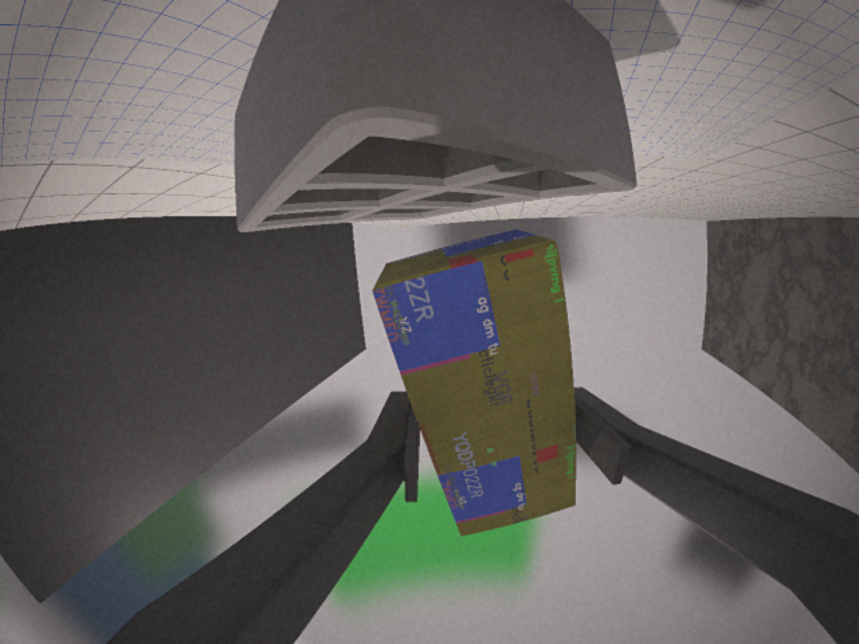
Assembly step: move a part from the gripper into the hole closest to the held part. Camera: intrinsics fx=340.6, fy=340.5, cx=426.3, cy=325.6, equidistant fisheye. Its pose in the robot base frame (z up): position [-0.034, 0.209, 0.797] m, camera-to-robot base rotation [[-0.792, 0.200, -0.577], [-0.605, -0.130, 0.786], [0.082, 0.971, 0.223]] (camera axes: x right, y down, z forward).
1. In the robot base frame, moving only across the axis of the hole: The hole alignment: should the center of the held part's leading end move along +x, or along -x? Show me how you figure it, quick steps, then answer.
Move right ≈ -6.8 mm, along [-0.77, -0.64, 0.00]
Move farther from the camera ≈ -0.7 mm, along [-0.64, 0.77, 0.00]
x: -6.8 × -0.77 + -0.7 × -0.64 = 5.7 mm
Answer: +x
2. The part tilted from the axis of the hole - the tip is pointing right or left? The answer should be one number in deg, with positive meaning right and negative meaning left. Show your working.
Tip at [457, 251]
50 mm back along its center line: [497, 427]
If it were straight, that would be at [468, 447]
The difference has a component of 32.4 px right
At about 3.65 px/mm, that's 32.4 / 3.65 = 8.9 mm
Its back end leans asin(8.9 / 50) = 10° that way, so its tip points left
Answer: -10
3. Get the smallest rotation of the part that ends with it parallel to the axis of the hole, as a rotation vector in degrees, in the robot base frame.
[0, 13, 0]
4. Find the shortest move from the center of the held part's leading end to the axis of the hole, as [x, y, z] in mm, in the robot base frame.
[5.6, 3.8, 0.0]
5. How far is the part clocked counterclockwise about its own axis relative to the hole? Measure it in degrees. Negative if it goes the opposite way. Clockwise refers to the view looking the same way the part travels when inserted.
+37
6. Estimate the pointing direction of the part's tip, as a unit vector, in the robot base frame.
[0.23, 0.01, -0.97]
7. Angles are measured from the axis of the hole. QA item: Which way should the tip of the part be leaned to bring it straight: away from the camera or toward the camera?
The tip should be leaned 8° away from the camera.
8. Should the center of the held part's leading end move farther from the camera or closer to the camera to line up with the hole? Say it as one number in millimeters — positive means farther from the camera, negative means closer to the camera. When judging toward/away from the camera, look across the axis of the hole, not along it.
-0.7
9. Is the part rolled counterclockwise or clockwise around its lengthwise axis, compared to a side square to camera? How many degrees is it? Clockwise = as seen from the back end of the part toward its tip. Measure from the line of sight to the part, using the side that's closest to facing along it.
clockwise, 4 degrees
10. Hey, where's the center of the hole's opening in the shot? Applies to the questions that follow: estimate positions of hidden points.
[419, 168]
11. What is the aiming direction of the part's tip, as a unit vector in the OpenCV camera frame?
[-0.26, -0.90, -0.34]
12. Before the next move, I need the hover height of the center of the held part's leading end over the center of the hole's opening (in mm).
19.4 mm
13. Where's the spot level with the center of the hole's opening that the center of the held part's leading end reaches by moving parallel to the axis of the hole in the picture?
[450, 167]
